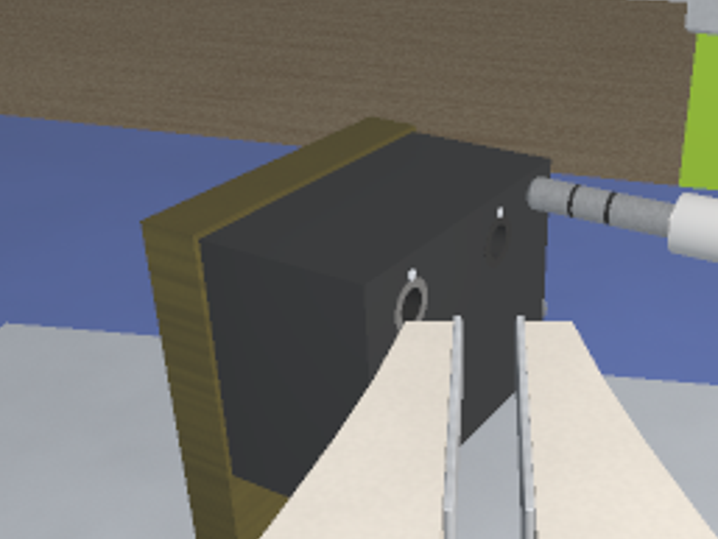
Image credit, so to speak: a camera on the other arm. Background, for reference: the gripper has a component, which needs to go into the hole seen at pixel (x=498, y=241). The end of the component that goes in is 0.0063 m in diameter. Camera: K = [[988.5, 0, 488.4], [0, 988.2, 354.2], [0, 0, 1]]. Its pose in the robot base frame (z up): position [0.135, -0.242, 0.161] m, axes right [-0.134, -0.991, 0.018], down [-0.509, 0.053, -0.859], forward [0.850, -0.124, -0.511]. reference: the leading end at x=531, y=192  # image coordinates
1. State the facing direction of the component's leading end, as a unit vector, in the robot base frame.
[0.58, 0.81, 0.00]

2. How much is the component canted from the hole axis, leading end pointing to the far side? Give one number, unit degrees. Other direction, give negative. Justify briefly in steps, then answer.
If it were straight, the component would be seen about 66° from end-on
It's seen about 67° from end-on
Its rear end leans 67 - 66 = 1° to the far side, so its leading end points to the near side
Answer: -1

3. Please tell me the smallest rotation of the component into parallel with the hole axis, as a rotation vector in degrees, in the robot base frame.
[0, 0, -1]

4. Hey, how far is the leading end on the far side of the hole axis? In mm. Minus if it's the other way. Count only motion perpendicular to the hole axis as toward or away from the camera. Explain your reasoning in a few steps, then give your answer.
Leading end at x=531, y=192, hole at x=498, y=241
Gap along the axis ≈ 6.6 mm
Pushed straight in, it lands at x=502, y=185
Its miss has a component of 8.5 px to the near side
Scale that way ≈ 2.12 px/mm
Offset = 8.5 / 2.12 = 4.0 mm
Answer: -4.0

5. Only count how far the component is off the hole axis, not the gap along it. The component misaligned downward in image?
No

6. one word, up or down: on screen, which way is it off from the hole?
up
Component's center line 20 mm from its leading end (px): x=627, y=212
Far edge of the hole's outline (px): x=505, y=242
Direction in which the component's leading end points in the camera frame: [-0.88, -0.25, 0.40]
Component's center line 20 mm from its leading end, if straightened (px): x=627, y=212
